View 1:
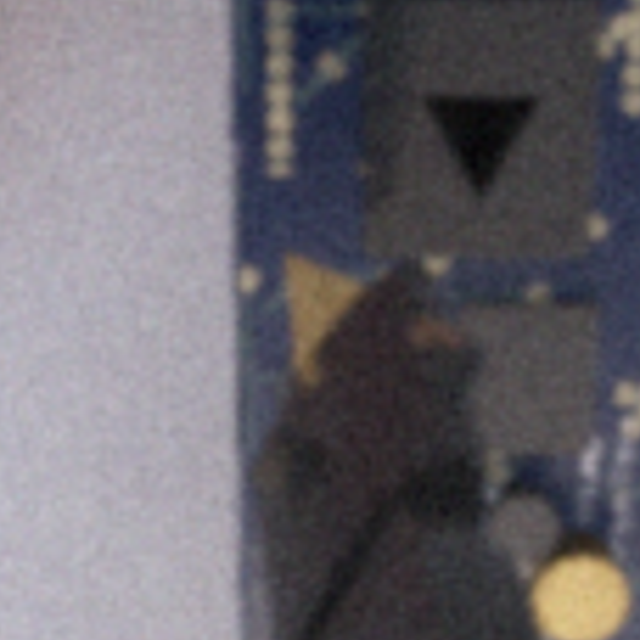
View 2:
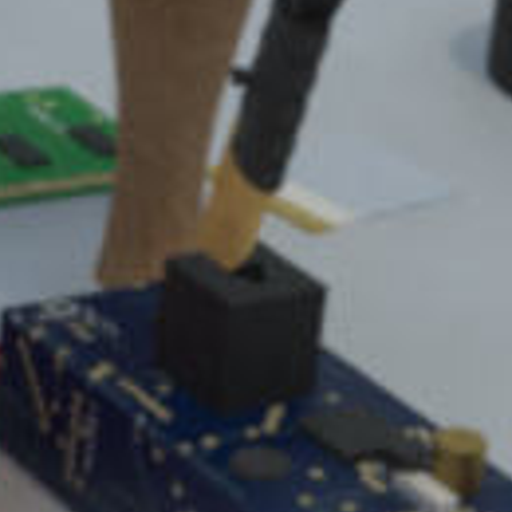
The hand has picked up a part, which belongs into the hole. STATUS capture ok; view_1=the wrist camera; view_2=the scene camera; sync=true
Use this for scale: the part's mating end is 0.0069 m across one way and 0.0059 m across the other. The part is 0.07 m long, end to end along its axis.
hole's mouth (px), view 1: (480, 132)
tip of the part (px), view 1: (324, 303)
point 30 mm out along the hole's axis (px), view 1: (522, 249)
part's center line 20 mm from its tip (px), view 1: (356, 469)
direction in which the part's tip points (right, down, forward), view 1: [-0.08, -0.58, 0.81]
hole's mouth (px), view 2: (246, 271)
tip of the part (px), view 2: (225, 256)
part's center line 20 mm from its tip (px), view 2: (273, 104)
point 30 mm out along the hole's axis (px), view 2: (274, 36)
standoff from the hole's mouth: 7.0 mm
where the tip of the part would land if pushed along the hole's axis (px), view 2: (218, 312)
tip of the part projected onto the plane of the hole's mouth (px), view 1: (324, 274)

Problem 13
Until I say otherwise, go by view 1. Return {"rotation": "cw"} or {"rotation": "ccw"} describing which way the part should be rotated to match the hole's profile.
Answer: {"rotation": "ccw"}

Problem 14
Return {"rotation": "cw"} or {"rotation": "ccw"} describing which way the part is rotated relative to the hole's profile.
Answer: {"rotation": "cw"}

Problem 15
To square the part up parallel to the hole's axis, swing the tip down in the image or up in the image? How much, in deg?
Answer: 10° down

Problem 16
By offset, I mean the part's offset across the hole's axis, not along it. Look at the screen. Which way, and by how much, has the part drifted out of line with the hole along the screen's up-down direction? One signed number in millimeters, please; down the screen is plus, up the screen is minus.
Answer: +8.4 mm

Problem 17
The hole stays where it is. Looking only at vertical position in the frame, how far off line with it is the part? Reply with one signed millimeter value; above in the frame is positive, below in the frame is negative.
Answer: -8.4 mm

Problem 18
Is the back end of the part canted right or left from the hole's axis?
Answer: right

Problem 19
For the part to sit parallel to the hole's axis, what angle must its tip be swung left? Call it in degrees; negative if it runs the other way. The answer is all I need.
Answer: -5
